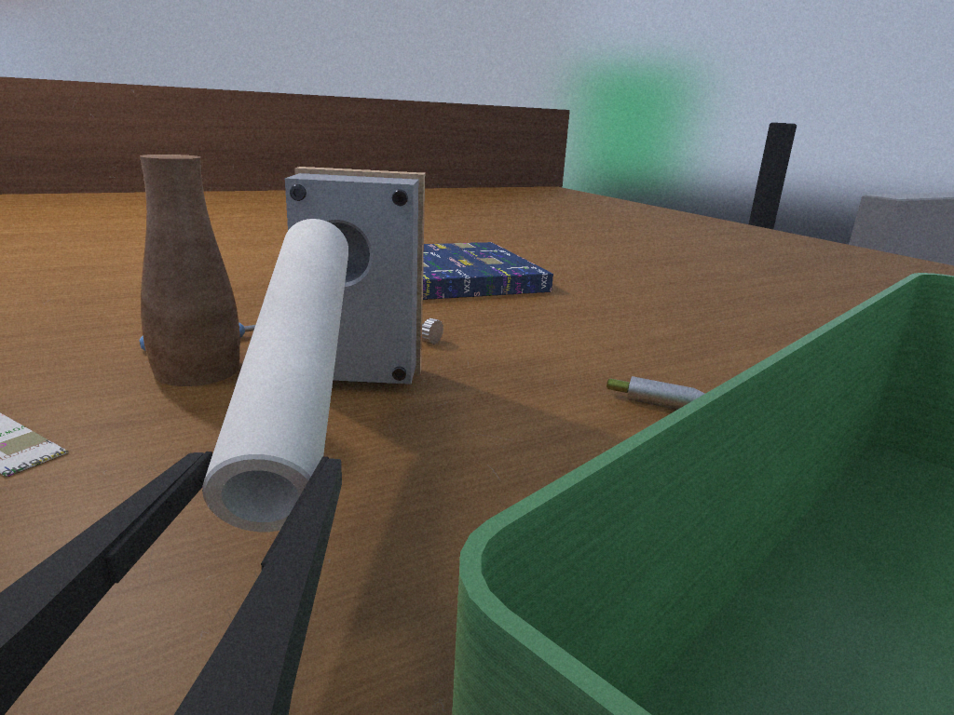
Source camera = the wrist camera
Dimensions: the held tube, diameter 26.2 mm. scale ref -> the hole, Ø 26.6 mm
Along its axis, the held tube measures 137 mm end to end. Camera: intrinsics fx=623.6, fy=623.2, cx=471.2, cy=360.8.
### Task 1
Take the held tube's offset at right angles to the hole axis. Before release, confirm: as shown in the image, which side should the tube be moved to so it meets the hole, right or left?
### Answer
Right

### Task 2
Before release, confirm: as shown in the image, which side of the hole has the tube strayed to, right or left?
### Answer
Left

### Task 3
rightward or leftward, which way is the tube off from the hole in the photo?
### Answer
leftward

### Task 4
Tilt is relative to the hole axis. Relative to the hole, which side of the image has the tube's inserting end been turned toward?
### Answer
Left

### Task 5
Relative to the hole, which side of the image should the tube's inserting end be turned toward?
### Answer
Right

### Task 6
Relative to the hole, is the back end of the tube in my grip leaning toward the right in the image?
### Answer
Yes

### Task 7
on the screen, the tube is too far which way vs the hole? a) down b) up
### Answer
b

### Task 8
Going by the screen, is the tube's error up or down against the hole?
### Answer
The error is up on the screen.

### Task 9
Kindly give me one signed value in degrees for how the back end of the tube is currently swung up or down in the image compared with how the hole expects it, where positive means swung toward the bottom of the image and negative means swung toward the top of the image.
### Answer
+14°

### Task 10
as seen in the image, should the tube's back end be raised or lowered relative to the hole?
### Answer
it should be raised.

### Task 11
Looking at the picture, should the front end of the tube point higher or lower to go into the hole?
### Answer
lower
